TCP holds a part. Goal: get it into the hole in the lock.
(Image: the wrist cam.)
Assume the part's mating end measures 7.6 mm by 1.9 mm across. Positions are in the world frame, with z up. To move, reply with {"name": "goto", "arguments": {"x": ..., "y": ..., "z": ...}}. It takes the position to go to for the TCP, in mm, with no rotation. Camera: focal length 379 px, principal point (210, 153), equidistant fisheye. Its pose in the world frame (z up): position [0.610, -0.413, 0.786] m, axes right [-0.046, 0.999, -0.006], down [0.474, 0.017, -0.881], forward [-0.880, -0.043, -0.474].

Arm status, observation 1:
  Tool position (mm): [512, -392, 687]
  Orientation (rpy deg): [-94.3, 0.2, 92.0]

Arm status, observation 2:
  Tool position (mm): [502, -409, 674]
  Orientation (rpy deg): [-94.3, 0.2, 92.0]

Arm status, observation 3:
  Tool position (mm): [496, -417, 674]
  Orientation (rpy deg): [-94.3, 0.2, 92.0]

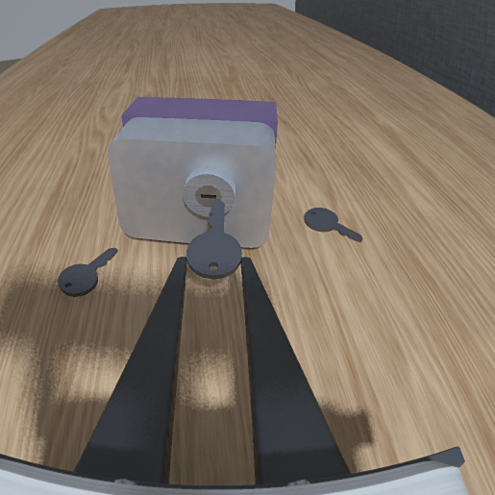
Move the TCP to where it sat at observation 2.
{"name": "goto", "arguments": {"x": 502, "y": -409, "z": 674}}

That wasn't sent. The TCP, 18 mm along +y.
{"name": "goto", "arguments": {"x": 496, "y": -399, "z": 674}}

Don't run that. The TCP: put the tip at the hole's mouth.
{"name": "goto", "arguments": {"x": 487, "y": -422, "z": 670}}
